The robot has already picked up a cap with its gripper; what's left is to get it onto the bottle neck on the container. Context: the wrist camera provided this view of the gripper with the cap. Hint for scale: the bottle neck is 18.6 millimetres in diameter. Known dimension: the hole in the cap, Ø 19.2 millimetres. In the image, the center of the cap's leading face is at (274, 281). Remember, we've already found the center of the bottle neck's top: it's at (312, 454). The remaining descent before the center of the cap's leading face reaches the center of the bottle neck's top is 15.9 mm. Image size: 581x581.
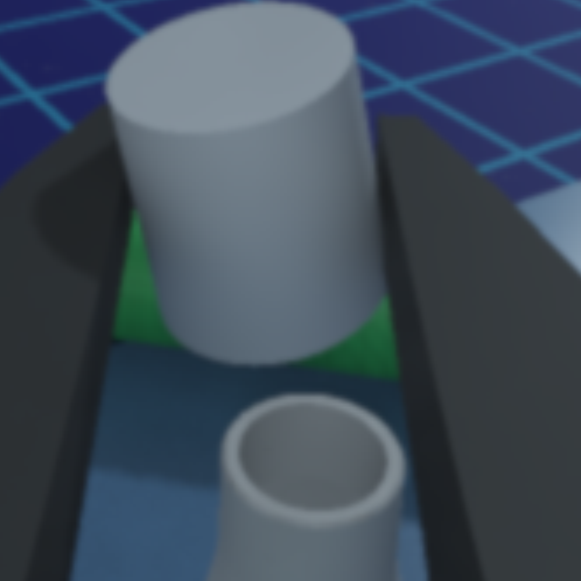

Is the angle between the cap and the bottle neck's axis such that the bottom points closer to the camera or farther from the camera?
Farther

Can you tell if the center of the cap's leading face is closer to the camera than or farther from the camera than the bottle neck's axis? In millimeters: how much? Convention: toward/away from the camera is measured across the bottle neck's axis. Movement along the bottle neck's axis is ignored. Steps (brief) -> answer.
Bottom at (274, 281), bottle neck at (312, 454)
Gap along the axis ≈ 15.9 mm
Pushed straight on, it lands at (268, 412)
Its miss has a component of 37.4 px farther from the camera
Scale that way ≈ 6.76 px/mm
Offset = 37.4 / 6.76 = 5.5 mm
Final answer: Farther, 5.5 mm

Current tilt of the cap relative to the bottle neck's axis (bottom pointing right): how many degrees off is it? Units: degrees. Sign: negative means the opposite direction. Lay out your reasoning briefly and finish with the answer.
Bottom at (274, 281)
20 mm back along its center line: (240, 114)
If it were straight, that would be at (282, 103)
The difference has a component of 40.6 px left
At about 10.19 px/mm, that's 40.6 / 10.19 = 4.0 mm
Its rear end leans asin(4.0 / 20) = 12° that way, so its bottom points right
Final answer: 12

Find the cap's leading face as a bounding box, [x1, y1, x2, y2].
[160, 208, 390, 366]

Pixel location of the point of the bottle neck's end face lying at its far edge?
(314, 392)

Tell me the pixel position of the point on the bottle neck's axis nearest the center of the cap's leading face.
(320, 317)
